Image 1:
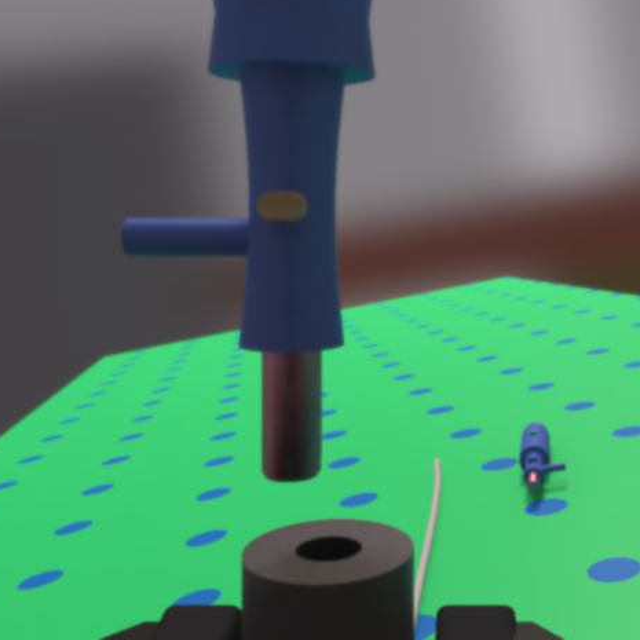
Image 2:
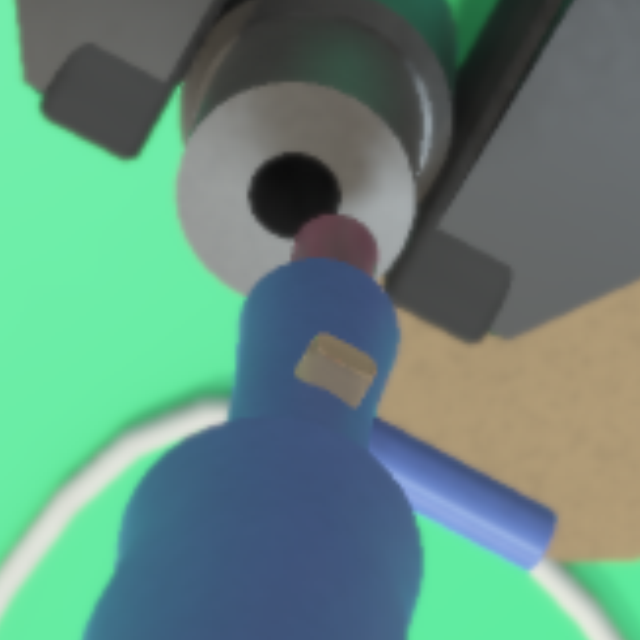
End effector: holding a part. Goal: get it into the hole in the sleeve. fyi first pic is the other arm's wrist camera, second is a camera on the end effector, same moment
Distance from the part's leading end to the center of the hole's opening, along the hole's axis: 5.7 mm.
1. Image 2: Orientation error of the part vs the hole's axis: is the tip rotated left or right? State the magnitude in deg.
0°

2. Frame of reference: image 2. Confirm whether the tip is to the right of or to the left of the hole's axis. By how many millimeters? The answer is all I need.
3 mm right
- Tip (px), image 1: (291, 474)
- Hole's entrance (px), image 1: (328, 548)
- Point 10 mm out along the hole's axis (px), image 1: (328, 411)
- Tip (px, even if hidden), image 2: (336, 250)
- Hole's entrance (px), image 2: (294, 196)
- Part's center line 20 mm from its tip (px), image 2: (293, 448)
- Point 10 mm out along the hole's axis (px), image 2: (273, 278)
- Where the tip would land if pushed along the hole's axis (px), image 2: (345, 205)
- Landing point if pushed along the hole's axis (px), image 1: (291, 553)

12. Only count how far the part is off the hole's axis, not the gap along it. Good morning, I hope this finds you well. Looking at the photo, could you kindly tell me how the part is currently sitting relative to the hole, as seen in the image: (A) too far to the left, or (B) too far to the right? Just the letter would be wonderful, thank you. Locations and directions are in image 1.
A

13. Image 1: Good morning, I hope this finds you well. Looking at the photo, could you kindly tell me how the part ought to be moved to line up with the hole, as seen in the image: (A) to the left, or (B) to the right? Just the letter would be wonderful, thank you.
B

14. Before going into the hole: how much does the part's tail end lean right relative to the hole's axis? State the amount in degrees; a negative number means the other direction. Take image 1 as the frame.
0
